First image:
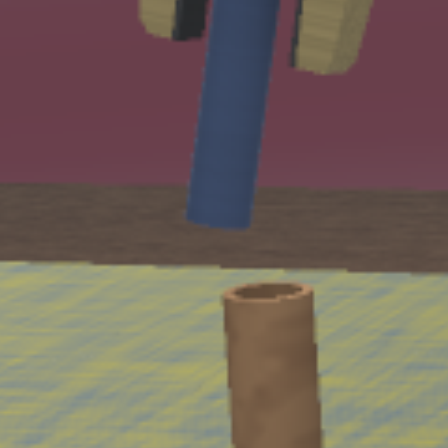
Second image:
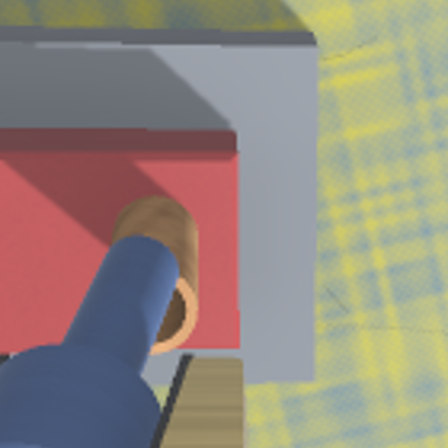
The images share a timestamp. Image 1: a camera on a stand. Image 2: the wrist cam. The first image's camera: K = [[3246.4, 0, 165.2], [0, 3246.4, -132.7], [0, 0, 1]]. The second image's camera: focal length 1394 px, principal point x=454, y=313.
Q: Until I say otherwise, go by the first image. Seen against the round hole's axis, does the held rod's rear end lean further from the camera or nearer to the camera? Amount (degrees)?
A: 0.7° nearer
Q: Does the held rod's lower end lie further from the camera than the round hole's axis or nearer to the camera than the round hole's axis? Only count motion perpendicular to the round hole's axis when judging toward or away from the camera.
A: nearer
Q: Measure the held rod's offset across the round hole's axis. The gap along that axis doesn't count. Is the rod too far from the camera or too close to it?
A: Too close to the camera, by 8 mm.
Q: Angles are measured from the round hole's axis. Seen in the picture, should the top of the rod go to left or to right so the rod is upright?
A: left
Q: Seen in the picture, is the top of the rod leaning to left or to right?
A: right
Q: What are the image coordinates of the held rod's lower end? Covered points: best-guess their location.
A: x=217, y=221
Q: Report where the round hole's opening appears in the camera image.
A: x=267, y=291
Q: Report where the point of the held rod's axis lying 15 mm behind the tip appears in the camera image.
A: x=232, y=106
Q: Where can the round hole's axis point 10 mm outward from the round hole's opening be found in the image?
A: x=262, y=215
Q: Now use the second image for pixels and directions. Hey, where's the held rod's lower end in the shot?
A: x=141, y=269
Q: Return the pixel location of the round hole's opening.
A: x=148, y=310
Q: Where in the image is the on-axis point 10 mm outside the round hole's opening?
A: x=145, y=342
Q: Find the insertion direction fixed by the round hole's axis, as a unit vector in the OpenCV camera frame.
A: [-0.17, -0.38, 0.91]
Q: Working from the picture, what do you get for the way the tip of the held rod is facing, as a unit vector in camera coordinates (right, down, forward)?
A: [0.00, -0.47, 0.88]
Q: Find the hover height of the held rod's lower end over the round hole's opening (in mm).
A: 11
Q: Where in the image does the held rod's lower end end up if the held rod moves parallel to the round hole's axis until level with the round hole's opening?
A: x=145, y=237
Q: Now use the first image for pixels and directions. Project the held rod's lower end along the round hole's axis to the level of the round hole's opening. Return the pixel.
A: x=223, y=306
